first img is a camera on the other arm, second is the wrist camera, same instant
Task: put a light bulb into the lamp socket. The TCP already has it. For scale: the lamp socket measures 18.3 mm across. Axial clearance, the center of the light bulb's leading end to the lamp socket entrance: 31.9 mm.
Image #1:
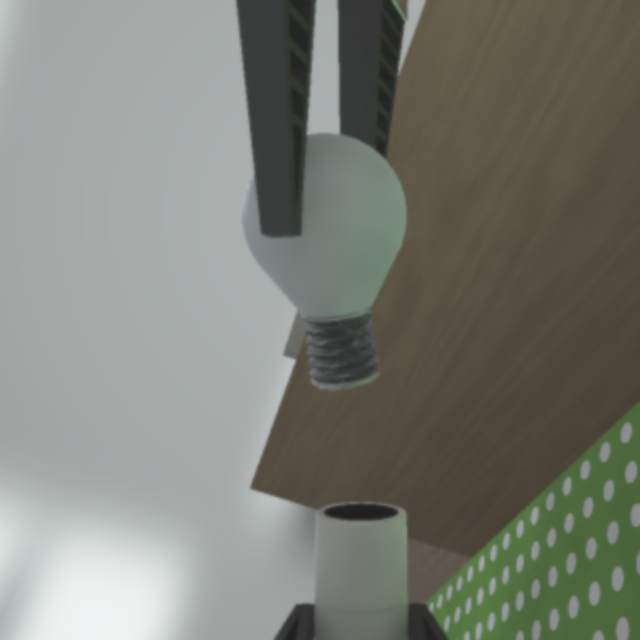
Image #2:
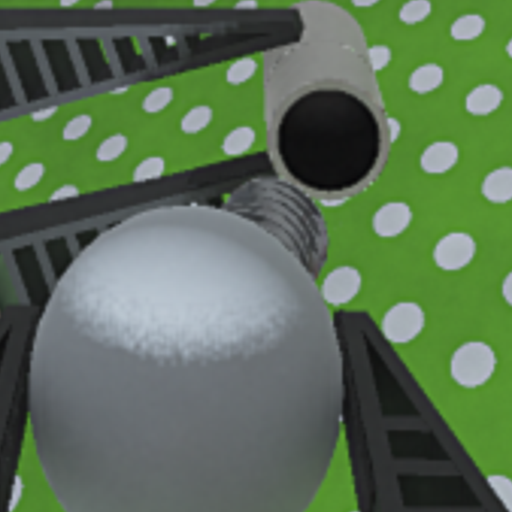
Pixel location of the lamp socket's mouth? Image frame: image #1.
(361, 511)
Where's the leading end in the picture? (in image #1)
(345, 377)
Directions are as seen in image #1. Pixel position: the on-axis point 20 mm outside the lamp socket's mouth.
(361, 425)
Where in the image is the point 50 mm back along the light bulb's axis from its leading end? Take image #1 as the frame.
(318, 168)
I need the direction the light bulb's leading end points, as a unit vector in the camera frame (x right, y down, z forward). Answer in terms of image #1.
[0.12, 0.99, 0.09]
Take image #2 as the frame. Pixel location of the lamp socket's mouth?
(328, 140)
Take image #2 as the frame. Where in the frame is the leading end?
(276, 230)
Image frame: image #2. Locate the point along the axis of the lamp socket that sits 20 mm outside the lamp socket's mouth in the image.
(337, 194)
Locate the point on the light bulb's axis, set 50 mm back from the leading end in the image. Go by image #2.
(152, 434)
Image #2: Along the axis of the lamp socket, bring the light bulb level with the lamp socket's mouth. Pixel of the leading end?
(271, 138)
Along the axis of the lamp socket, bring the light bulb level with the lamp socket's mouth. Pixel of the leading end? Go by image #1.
(345, 521)
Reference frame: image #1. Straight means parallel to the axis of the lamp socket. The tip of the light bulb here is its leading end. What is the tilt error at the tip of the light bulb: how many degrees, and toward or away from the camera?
16.4° away from the camera
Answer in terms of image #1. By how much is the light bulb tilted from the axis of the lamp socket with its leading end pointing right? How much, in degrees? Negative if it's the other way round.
+7.2
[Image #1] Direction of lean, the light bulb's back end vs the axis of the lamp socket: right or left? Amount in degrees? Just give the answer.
Left, 7.2°
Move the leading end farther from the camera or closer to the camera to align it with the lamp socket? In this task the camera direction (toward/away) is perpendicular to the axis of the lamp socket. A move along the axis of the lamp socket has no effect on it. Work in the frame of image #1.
Farther
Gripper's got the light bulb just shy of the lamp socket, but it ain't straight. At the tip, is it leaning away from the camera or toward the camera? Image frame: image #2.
Away
